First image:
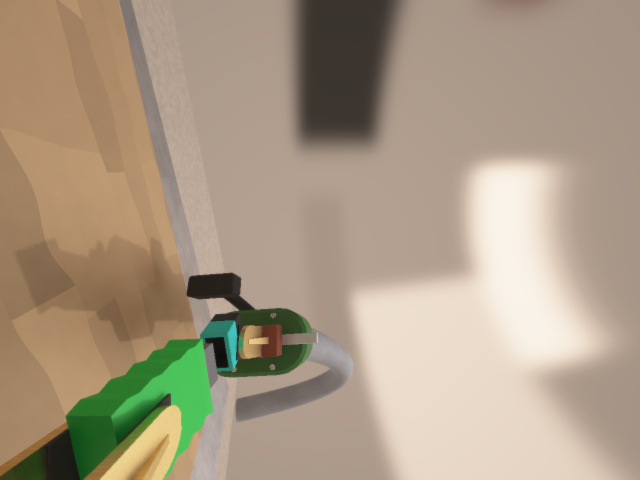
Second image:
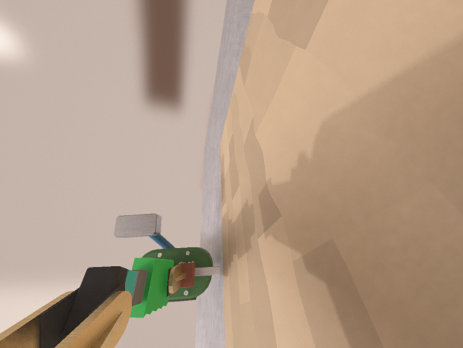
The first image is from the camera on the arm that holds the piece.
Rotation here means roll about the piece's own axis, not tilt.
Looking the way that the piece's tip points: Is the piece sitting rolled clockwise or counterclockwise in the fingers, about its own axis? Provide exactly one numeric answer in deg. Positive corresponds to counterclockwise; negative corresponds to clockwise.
4

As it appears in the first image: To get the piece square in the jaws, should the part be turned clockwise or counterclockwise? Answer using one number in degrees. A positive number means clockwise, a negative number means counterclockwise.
4

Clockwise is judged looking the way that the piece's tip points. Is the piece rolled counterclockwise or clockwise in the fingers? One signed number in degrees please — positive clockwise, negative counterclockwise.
-4

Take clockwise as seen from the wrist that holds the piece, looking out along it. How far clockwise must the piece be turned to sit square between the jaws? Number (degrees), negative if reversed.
4
